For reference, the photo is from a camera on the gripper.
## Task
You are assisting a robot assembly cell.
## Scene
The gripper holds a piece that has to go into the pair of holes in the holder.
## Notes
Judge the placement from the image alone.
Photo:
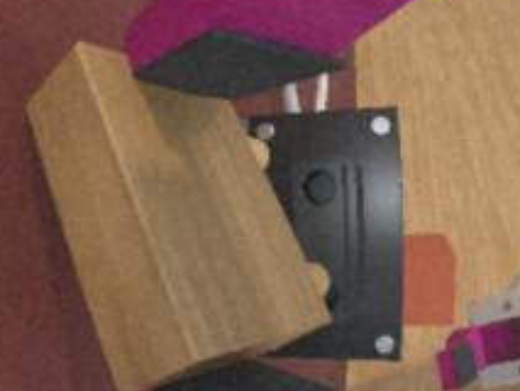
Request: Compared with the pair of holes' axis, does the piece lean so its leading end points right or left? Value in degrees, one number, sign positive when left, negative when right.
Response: -19
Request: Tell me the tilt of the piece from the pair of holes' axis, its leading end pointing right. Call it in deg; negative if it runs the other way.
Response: +19
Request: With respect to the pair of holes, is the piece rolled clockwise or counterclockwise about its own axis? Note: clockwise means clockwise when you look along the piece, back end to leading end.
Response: counterclockwise
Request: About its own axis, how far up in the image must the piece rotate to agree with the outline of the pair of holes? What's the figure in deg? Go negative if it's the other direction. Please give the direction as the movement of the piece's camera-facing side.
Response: -28
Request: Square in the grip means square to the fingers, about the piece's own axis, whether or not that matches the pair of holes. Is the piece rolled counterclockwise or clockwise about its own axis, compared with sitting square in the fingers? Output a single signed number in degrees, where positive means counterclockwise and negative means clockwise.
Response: +30
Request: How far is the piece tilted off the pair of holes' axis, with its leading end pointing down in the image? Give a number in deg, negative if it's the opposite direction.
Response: +3
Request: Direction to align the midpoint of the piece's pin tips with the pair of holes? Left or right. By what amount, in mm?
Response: right, 2 mm
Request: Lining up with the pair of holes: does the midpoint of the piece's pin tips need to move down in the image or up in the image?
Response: down
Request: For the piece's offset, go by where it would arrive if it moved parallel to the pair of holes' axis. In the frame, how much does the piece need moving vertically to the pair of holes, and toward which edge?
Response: 6 mm, toward the bottom edge
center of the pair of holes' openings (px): (319,243)
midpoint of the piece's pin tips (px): (283,217)
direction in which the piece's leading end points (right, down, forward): [0.66, -0.01, 0.75]
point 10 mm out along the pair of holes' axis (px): (312,248)
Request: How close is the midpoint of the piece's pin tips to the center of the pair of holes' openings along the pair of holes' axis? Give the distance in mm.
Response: Unclear when looking along the axis: probably 19 to 32 mm. A look from the side would help.
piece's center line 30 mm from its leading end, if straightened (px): (229,228)
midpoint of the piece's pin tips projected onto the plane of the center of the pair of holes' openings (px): (308,212)
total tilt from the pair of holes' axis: 19°
